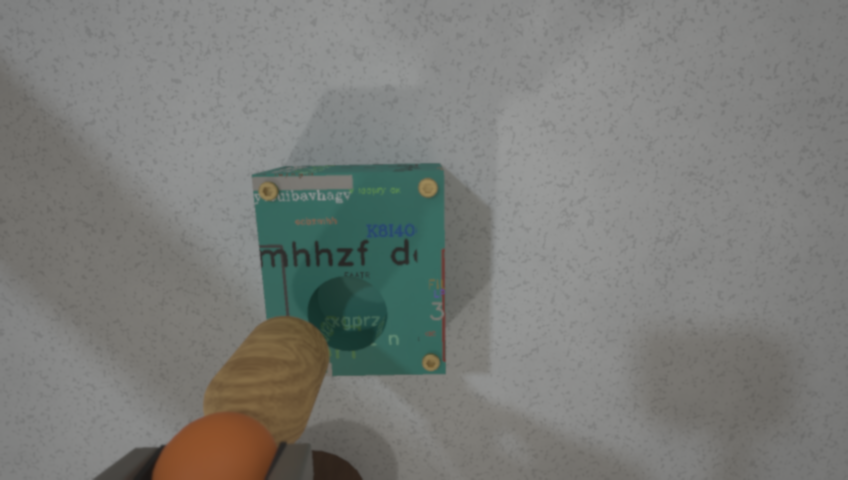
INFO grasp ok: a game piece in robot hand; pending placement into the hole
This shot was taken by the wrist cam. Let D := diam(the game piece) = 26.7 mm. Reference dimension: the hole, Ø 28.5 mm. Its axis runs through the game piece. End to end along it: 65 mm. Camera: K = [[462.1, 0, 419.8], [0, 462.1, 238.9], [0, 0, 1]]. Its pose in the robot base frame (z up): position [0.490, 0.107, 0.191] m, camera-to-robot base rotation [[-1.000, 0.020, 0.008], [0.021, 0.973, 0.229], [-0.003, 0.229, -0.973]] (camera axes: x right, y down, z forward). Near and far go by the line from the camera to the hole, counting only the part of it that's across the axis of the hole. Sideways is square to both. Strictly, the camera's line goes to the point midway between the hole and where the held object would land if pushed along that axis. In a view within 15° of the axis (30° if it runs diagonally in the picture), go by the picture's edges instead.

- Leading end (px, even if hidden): (287, 354)
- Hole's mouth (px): (347, 314)
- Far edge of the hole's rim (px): (330, 347)
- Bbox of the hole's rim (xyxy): [307, 276, 387, 350]
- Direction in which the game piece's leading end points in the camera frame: [-0.02, -0.21, 0.98]
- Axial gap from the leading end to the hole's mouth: 19.2 mm
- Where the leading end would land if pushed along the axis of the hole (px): (302, 329)
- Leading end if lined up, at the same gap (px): (337, 338)
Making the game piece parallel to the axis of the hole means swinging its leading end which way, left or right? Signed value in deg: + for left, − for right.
-1
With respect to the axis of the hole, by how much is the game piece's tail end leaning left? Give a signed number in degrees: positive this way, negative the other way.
-1
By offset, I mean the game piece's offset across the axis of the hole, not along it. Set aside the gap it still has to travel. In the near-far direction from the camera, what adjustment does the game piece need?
Move it nearer the camera.
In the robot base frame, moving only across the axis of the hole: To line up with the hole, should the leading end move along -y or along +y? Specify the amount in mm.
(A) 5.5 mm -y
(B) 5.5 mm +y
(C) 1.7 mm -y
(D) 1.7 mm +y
A
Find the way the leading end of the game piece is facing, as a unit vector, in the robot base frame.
[0.02, 0.02, -1.00]
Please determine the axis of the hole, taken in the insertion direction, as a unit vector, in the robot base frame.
[0.00, 0.00, -1.00]
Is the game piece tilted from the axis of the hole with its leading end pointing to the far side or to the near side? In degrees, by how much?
Far side, 1 deg
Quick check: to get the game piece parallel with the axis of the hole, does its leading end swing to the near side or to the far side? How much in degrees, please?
Near side, 1 deg
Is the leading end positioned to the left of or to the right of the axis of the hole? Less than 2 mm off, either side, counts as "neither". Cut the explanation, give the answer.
Left
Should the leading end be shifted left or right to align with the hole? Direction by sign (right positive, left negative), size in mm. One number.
+11.6
